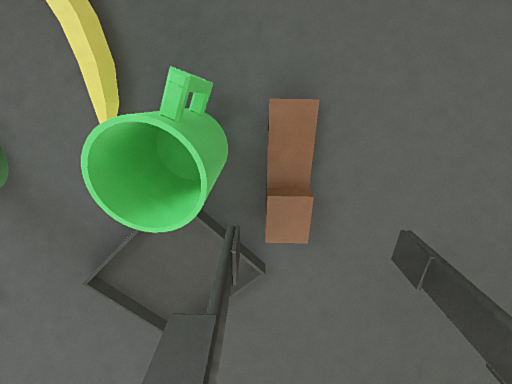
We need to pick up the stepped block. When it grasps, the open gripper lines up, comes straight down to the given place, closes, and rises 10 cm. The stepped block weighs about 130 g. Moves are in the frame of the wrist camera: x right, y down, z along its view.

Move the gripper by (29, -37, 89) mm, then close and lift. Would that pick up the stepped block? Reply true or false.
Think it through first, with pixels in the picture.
Open fingertips: (274, 183) and (367, 186)
Their height above the table: 17 mm
Way in: a finger hits the stepped block at (273, 200).
Answer: false
